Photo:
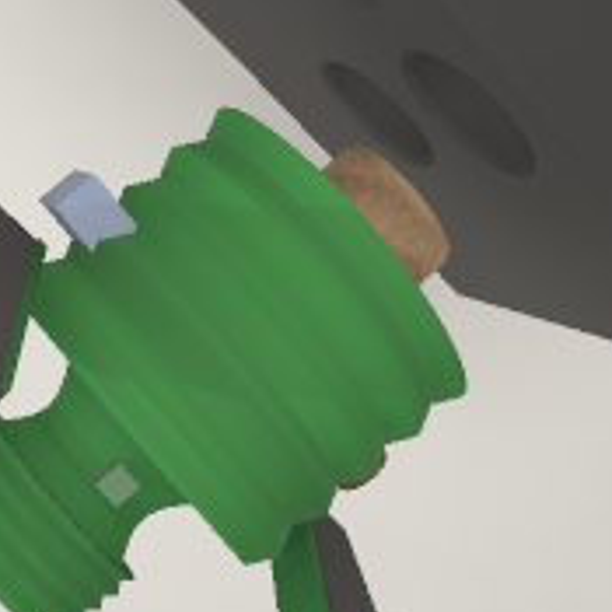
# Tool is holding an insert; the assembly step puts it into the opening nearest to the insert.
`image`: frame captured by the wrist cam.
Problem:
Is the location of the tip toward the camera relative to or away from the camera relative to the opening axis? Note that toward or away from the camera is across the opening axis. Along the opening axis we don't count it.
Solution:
away
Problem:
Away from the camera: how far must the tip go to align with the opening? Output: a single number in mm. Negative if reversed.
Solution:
-2.9
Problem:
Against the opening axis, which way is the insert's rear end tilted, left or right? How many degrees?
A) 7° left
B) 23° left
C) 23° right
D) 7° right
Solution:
A
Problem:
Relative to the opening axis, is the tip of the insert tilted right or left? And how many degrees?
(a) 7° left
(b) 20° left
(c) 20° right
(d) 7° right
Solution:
d
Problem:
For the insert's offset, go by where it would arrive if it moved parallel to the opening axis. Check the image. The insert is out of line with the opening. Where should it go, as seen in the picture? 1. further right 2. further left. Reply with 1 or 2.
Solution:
2
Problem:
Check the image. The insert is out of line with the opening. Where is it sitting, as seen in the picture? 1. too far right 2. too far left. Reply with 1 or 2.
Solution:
1
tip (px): [399, 202]
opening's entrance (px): [467, 114]
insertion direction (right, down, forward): [0.68, -0.74, 0.00]
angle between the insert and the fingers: 72°
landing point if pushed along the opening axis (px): [468, 126]
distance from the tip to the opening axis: 3.0 mm
